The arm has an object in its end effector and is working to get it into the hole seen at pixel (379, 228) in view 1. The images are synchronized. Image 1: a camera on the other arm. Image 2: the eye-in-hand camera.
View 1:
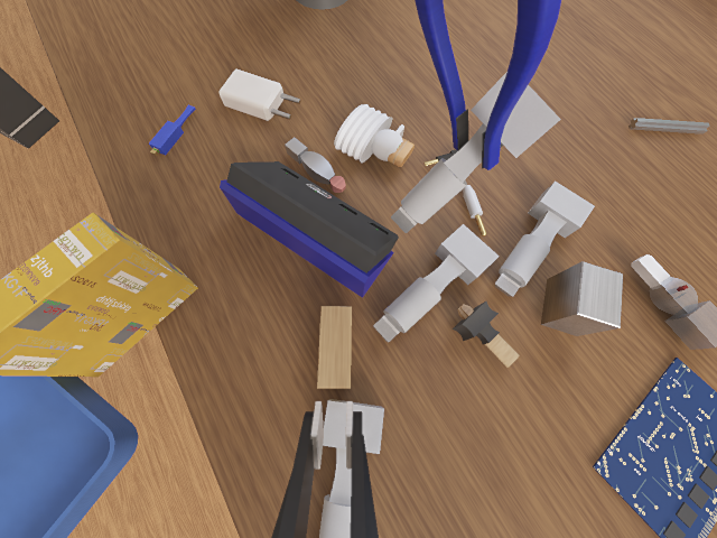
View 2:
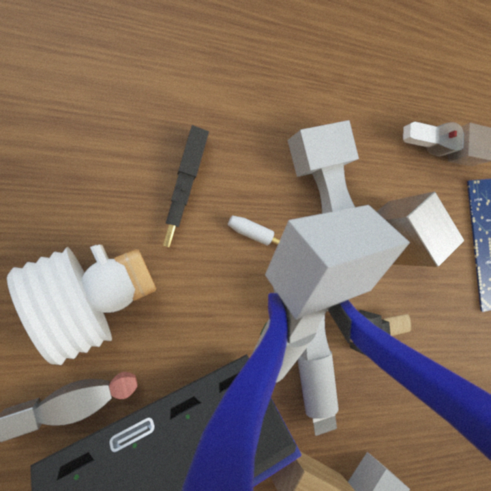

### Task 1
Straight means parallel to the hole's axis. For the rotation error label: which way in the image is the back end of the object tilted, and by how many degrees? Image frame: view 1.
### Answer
Right, 16°
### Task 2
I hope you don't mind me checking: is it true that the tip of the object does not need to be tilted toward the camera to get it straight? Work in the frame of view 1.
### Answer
No
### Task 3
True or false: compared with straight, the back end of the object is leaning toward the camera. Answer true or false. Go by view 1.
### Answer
true
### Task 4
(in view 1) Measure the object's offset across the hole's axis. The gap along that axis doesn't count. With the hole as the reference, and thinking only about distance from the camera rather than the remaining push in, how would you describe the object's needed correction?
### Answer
Further from the camera
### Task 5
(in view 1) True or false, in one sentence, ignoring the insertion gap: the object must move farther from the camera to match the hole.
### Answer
True, it must move farther from the camera.
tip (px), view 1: [398, 225]
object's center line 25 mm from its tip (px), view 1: [426, 198]
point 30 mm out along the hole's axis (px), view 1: [399, 190]
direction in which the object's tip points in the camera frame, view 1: [-0.61, 0.57, 0.55]
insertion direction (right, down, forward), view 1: [-0.42, 0.78, 0.46]
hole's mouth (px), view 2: [231, 381]
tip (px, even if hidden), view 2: [260, 377]
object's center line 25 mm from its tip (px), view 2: [275, 352]
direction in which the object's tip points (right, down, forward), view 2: [-0.24, 0.70, 0.67]
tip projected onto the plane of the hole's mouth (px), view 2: [261, 386]
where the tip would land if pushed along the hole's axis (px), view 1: [390, 240]
